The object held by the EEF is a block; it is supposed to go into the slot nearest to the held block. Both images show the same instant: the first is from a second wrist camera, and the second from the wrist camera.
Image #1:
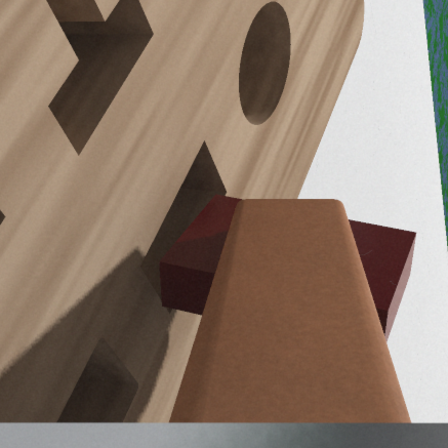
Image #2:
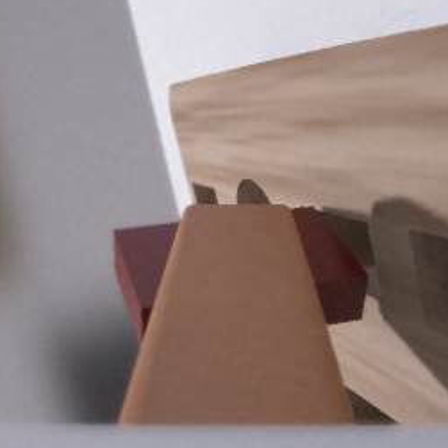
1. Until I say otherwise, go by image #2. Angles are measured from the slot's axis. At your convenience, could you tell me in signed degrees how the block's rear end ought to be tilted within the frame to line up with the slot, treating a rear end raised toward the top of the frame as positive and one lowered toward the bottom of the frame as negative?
-9.4°
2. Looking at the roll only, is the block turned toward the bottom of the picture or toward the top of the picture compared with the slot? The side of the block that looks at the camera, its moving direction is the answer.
Down
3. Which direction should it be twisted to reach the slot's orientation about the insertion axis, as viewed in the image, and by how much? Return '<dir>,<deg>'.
counterclockwise,21.9
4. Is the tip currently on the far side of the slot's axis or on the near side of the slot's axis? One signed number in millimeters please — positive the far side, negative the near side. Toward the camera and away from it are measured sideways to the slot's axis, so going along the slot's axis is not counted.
-4.3
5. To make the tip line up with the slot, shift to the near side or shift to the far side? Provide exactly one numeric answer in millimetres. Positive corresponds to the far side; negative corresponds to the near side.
+4.3
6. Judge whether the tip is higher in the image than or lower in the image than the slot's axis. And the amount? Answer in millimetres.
Lower, 1.5 mm
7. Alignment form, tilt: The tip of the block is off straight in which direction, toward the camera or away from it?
The tip is off straight by 2.0° away from the camera.
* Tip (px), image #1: (190, 247)
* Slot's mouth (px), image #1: (187, 225)
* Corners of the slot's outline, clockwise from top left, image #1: (204, 140), (226, 191), (169, 314), (140, 266)
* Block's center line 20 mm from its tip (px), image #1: (308, 272)
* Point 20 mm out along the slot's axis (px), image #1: (299, 236)
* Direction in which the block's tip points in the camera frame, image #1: [-0.95, -0.20, 0.23]
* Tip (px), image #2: (336, 260)
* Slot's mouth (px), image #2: (338, 250)
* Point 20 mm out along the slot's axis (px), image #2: (228, 285)
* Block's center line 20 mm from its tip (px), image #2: (218, 276)
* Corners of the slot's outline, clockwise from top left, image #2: (300, 205), (366, 222), (382, 302), (314, 272)
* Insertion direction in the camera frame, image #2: [0.92, -0.30, 0.24]
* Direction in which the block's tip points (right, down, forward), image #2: [0.95, -0.14, 0.27]
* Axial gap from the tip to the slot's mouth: 2.5 mm
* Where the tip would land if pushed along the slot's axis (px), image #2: (350, 255)
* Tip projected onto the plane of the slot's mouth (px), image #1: (176, 245)
